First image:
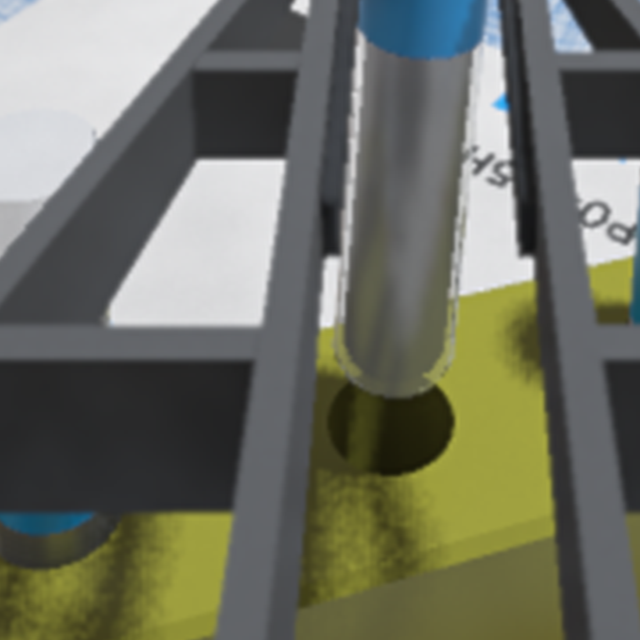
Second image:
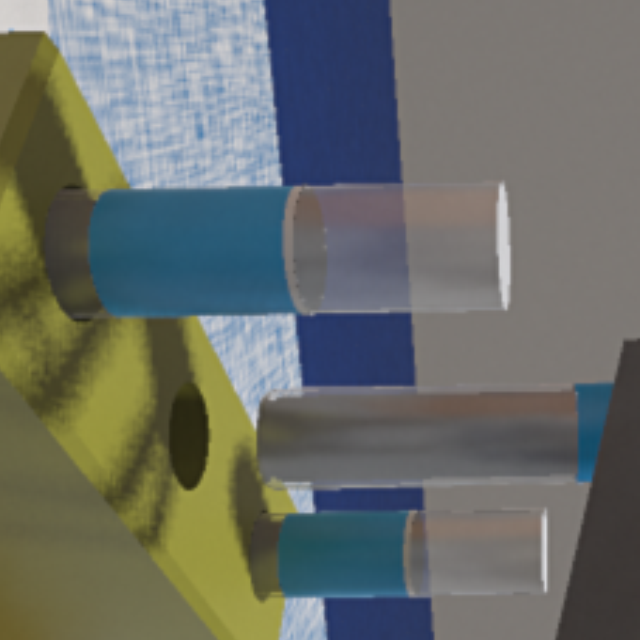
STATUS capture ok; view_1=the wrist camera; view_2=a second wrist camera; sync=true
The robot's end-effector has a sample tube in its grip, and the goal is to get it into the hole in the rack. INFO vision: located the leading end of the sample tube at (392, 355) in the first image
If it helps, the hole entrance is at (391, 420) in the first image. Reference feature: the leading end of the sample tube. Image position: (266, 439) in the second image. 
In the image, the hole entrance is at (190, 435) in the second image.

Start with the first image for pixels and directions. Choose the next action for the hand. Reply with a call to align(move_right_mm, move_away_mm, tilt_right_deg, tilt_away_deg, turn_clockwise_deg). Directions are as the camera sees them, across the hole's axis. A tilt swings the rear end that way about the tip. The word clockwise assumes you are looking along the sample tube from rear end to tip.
align(0.0, 0.7, -4, -4, 0)
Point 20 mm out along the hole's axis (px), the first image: (393, 243)
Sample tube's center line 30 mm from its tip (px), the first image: (418, 55)
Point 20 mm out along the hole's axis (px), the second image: (376, 432)
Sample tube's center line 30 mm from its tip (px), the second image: (547, 433)
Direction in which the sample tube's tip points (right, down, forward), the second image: [-1.00, 0.02, -0.09]
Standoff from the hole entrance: 8.3 mm
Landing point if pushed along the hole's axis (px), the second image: (188, 440)
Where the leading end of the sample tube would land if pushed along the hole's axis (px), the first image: (391, 426)
